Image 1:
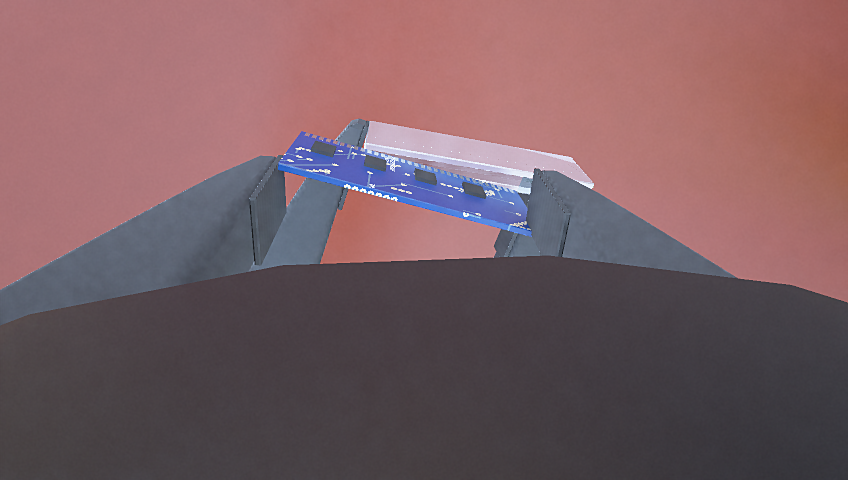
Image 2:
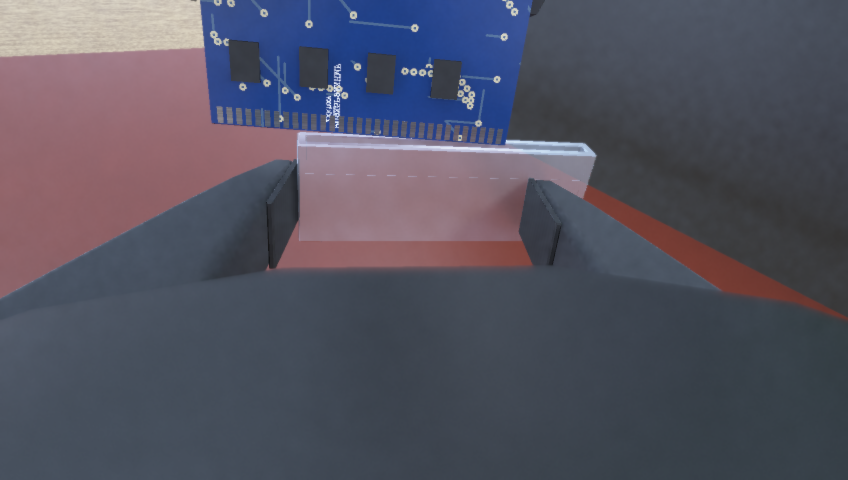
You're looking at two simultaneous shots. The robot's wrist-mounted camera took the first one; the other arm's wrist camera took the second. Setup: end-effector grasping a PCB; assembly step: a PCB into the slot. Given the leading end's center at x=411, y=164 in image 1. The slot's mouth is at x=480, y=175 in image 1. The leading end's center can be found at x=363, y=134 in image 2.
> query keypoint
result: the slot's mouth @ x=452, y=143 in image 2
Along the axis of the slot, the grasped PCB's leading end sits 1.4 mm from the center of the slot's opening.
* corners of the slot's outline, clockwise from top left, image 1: x=370, y=150, x=586, y=188, x=583, y=197, x=369, y=160
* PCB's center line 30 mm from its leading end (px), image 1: x=415, y=197
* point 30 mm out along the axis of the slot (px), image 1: x=495, y=216
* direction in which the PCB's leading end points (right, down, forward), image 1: [-0.05, -0.40, 0.91]
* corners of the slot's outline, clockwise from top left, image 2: x=306, y=135, x=581, y=145, x=586, y=151, x=306, y=140
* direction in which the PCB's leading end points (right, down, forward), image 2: [-0.10, 0.86, 0.49]
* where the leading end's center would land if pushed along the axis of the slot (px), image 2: x=362, y=139
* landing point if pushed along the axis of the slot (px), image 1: x=411, y=162
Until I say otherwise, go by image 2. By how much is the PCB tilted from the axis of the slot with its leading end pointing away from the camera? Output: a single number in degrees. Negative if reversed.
-4
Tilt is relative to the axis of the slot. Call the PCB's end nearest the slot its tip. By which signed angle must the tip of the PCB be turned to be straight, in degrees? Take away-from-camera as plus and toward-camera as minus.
+4°
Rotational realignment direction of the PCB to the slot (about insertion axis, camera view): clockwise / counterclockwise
counterclockwise
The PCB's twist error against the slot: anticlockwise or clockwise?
The twist error is clockwise.
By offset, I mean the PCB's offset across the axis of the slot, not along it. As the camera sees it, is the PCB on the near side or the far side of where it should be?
the near side
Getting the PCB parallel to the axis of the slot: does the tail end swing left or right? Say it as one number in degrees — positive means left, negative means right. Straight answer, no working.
-1
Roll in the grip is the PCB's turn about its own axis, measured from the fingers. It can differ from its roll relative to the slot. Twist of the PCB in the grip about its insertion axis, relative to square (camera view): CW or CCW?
CW
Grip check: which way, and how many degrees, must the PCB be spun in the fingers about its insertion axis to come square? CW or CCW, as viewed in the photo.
CCW 13°
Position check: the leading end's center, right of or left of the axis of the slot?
left
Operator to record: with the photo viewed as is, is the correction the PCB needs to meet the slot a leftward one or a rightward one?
Rightward
